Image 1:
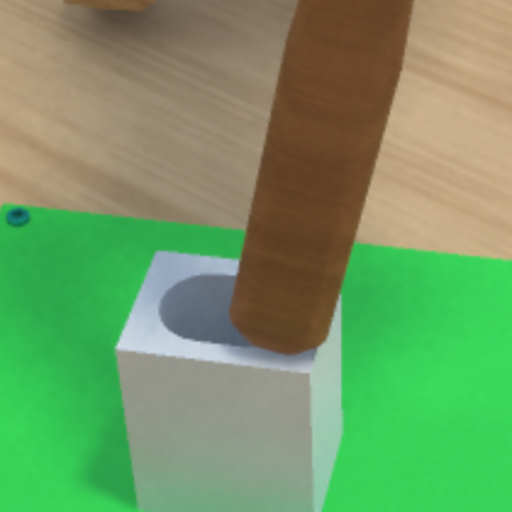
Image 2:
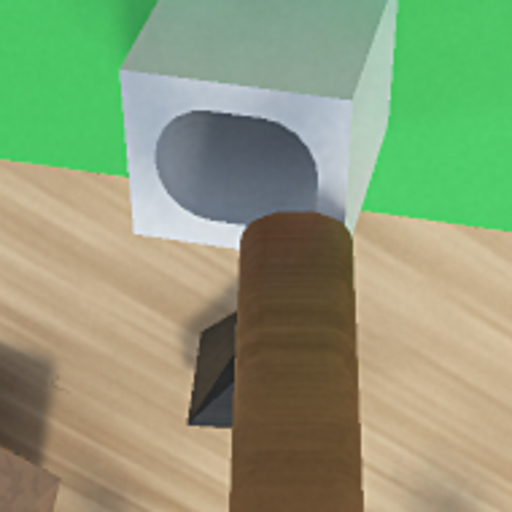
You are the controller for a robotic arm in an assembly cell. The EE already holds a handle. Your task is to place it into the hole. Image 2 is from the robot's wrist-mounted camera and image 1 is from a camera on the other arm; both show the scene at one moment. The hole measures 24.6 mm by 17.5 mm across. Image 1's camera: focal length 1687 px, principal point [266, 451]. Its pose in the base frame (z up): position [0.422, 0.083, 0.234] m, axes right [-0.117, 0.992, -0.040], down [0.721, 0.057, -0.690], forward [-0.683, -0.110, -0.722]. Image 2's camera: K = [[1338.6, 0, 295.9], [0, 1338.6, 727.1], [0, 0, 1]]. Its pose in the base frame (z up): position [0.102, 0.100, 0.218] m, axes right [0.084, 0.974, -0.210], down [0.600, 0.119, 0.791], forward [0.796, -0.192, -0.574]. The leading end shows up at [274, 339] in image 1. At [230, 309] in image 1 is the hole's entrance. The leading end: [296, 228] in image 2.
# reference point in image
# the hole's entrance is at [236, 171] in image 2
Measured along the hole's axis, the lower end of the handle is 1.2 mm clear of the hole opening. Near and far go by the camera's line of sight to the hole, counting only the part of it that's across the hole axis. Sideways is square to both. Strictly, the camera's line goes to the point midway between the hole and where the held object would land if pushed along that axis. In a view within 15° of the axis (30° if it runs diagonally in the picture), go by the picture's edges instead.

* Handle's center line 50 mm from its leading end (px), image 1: [333, 98]
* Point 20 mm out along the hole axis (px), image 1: [223, 216]
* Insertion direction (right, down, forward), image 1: [0.04, 0.69, 0.72]
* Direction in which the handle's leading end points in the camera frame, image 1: [-0.16, 0.64, 0.75]
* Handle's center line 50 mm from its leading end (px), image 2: [296, 463]
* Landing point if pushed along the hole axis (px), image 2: [298, 224]
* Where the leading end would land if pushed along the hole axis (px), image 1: [275, 344]
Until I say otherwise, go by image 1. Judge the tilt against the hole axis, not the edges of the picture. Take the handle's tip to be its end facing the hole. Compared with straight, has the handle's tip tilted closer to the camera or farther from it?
Farther from the camera.
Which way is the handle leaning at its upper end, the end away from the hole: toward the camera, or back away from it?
Toward the camera
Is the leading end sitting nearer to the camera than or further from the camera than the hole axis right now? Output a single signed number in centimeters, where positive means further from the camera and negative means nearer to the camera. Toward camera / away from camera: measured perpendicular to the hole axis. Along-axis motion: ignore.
-0.94
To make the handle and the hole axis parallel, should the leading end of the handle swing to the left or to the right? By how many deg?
Right, 12°
